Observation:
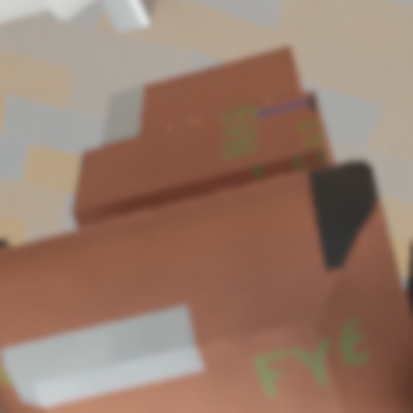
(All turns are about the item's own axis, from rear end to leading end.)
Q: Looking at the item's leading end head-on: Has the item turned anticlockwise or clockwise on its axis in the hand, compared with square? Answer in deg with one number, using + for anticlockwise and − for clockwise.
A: -16.8

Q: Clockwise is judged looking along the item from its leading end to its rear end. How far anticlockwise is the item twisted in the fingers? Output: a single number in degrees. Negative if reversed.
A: -16.8
